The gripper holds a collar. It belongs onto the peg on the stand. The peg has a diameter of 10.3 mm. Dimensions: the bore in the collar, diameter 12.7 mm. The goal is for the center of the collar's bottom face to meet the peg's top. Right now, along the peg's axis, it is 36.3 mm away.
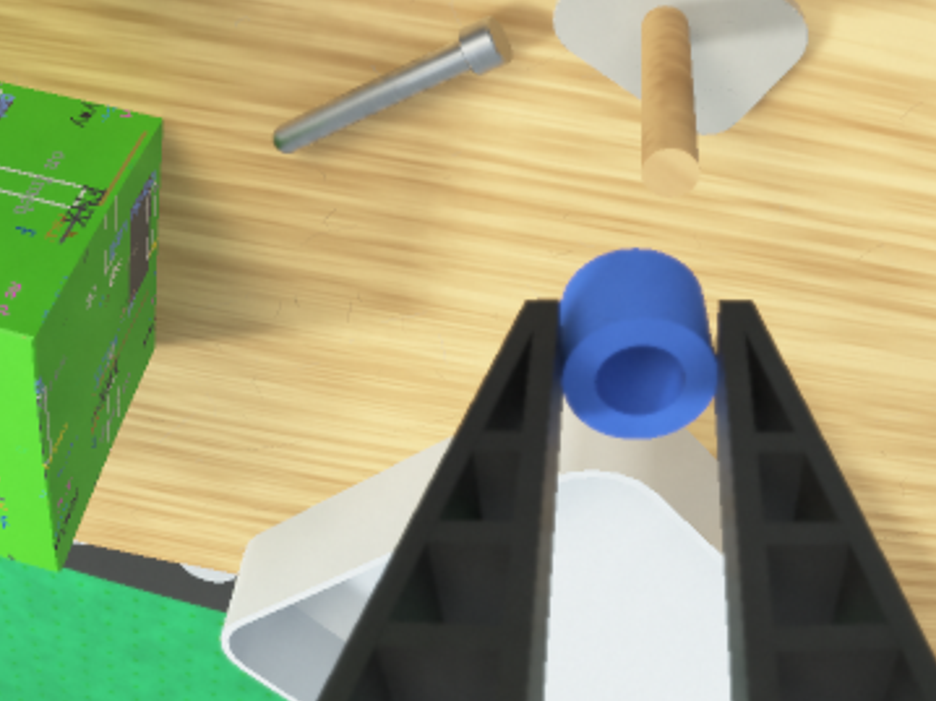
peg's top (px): (670, 173)
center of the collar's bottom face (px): (632, 307)
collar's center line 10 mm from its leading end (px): (636, 347)
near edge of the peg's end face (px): (670, 148)
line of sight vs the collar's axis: 35.9°
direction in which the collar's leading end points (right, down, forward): [-0.07, -0.55, 0.83]
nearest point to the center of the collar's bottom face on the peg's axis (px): (674, 304)
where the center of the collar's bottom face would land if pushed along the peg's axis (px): (634, 176)
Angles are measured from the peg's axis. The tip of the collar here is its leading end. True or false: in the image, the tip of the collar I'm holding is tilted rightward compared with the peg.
False
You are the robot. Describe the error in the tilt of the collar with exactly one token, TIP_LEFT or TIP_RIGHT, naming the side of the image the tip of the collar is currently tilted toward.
TIP_LEFT
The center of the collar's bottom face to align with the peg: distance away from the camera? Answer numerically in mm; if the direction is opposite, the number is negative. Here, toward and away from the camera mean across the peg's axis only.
-0.5
